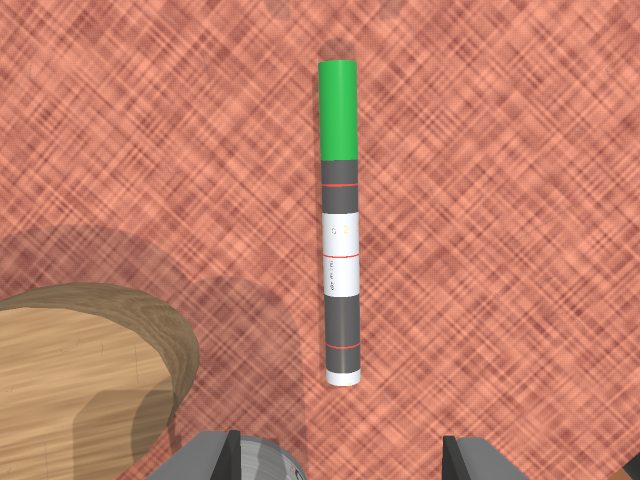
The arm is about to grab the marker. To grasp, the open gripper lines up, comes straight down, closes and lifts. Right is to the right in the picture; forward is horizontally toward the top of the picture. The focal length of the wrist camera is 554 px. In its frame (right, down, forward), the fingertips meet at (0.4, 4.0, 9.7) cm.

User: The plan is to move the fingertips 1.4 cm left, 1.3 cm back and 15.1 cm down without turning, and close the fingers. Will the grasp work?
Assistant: No.

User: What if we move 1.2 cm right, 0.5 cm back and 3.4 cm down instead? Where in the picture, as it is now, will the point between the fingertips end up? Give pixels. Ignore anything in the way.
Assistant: (390, 406)

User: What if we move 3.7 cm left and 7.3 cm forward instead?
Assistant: (104, 29)

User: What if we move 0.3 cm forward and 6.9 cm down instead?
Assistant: (342, 324)
